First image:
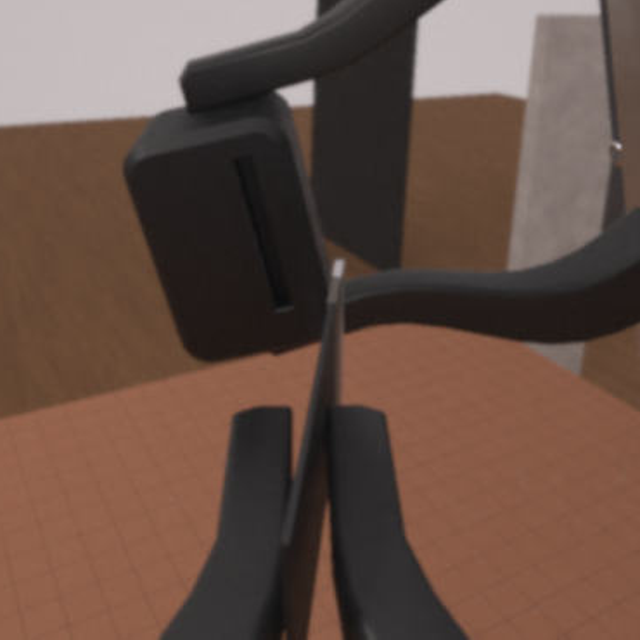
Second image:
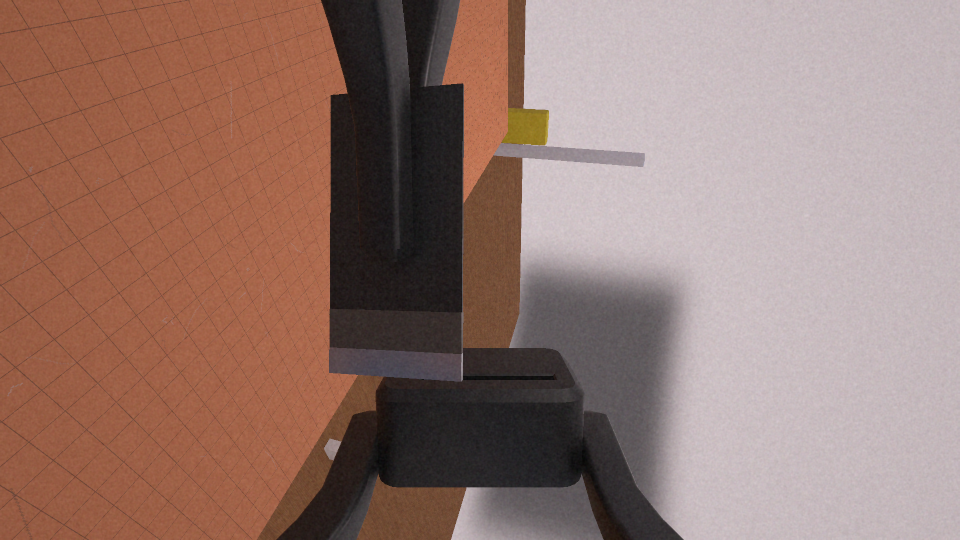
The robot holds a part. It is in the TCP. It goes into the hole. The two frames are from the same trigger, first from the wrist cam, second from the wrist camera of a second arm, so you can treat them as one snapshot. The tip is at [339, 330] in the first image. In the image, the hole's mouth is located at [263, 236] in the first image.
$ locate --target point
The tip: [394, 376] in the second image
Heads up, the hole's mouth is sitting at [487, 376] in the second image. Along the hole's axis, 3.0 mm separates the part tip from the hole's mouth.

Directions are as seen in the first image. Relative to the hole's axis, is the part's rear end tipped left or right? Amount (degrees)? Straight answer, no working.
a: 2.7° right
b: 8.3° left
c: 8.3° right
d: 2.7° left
b
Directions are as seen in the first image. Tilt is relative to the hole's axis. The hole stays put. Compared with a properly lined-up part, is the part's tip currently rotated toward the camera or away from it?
The tip is rotated 1.6° toward the camera.
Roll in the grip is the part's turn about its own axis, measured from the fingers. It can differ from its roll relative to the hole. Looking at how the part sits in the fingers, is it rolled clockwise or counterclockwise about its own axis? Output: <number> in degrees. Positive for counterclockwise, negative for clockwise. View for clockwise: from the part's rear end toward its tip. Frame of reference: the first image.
+0.1
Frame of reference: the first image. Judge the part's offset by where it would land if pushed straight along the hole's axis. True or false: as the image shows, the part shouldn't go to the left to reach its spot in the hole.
False
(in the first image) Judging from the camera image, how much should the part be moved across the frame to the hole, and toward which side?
10 mm toward the left
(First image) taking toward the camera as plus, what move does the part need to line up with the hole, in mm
+12 mm
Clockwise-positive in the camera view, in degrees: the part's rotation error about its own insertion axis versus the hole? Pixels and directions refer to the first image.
12.4°
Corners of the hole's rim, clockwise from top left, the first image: [233, 160], [249, 157], [291, 307], [276, 310]
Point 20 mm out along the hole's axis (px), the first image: [254, 319]
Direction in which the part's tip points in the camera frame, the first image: [0.15, -0.38, 0.91]
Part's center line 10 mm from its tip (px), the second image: [394, 310]
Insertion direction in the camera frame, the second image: [0.00, 0.99, 0.16]
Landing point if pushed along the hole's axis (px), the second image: [394, 394]
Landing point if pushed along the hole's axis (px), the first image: [338, 318]
